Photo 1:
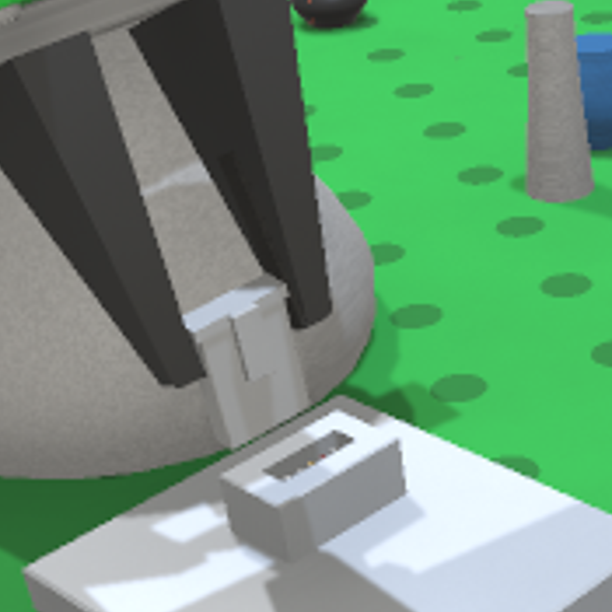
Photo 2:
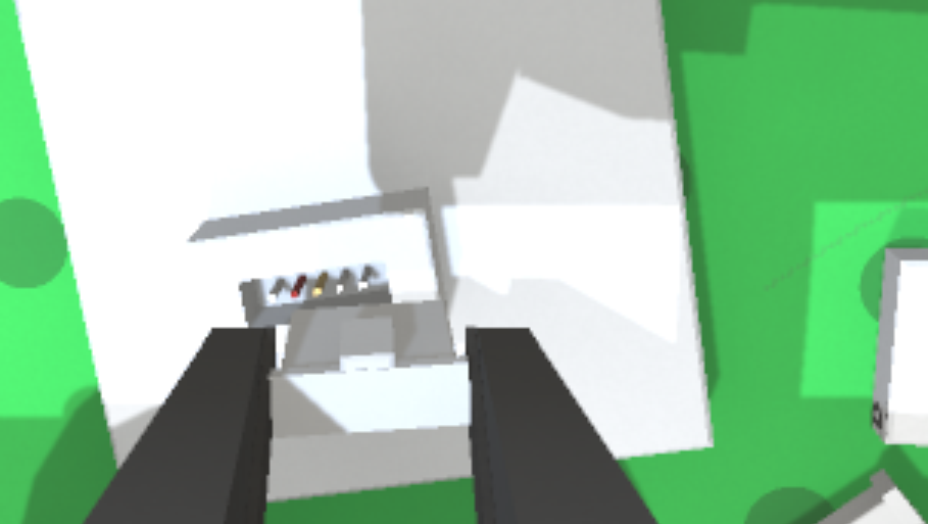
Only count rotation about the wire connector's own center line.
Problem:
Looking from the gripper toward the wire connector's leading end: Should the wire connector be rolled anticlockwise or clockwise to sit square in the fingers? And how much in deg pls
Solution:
Clockwise, 4°
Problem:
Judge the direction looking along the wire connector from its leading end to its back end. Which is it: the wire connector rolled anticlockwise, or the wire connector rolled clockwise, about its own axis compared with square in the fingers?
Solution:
Clockwise
